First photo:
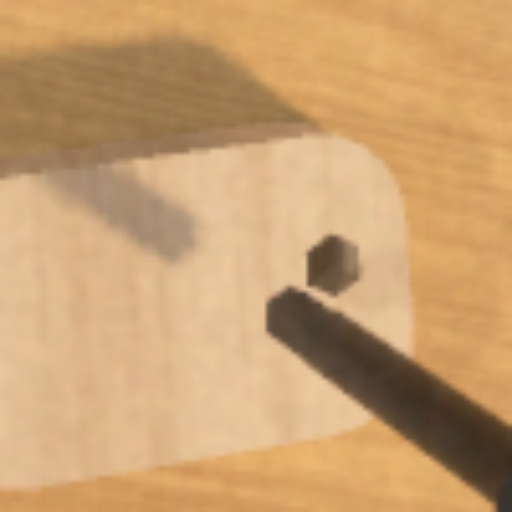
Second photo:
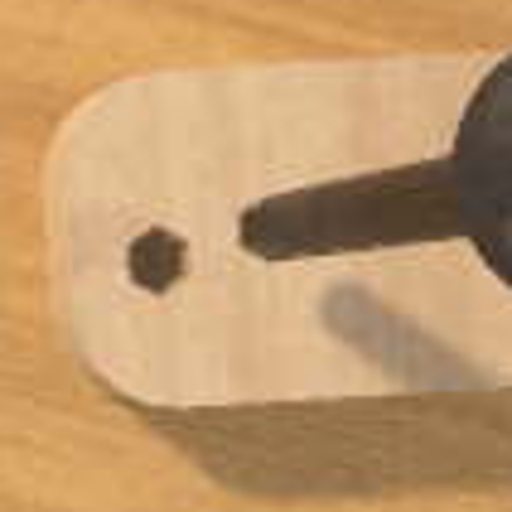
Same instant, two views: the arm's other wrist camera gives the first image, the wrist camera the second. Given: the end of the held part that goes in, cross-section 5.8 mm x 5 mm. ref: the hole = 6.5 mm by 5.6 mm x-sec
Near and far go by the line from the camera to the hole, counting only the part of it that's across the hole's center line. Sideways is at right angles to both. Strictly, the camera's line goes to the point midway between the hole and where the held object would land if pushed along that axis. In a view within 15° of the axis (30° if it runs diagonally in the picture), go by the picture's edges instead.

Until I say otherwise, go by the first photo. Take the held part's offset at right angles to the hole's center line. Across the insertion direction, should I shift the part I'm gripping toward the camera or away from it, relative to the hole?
I should shift it away from the camera.
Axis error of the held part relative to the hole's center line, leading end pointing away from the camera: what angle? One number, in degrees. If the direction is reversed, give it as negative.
0
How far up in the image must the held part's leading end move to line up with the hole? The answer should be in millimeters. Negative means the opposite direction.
6.1
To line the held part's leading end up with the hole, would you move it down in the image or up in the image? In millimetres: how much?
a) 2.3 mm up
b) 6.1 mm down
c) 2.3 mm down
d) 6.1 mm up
d
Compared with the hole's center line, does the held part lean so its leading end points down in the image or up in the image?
up
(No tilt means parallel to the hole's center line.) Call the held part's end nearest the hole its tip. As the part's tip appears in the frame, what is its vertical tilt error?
Tip tilted up
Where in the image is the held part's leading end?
(289, 313)
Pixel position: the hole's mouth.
(333, 265)
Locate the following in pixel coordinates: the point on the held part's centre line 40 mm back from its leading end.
(453, 430)
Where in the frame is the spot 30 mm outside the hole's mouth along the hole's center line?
(459, 328)
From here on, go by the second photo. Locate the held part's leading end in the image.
(266, 229)
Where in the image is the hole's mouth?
(160, 261)
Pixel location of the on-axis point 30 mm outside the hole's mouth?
(247, 257)
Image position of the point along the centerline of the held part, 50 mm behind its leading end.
(488, 190)
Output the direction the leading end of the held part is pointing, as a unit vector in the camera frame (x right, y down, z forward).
[-0.03, 0.04, 1.00]
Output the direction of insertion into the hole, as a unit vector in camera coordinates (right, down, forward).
[-0.01, 0.01, 1.00]
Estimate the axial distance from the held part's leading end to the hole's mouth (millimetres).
7.4 mm
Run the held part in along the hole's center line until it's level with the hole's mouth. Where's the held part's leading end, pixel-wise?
(244, 231)
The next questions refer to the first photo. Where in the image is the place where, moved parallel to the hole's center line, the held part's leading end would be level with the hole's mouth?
(262, 298)
